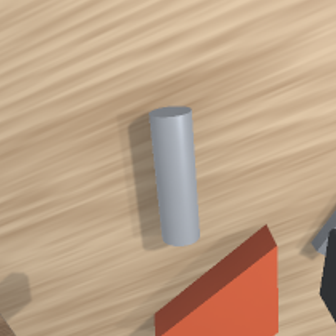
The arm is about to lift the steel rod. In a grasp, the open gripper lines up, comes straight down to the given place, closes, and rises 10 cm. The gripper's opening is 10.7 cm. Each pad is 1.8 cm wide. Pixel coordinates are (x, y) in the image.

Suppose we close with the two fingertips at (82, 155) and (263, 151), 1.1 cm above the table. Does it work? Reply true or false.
true
